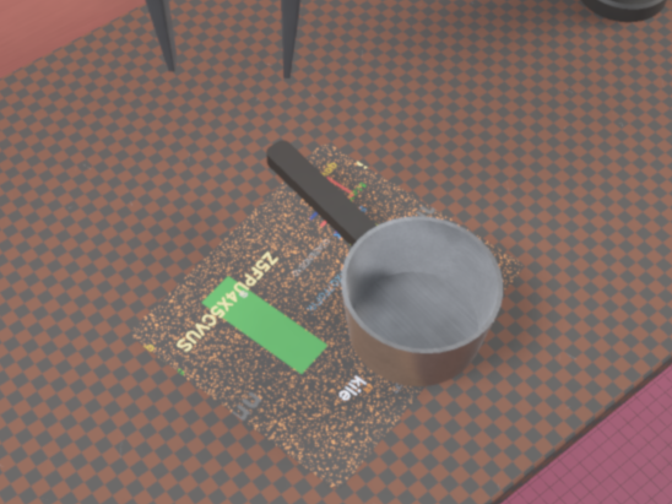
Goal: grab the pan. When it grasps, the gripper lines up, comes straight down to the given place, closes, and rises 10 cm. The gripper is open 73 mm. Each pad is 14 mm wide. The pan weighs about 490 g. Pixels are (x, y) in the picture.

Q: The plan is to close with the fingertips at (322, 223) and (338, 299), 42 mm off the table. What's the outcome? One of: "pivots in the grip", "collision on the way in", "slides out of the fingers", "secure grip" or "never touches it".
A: collision on the way in
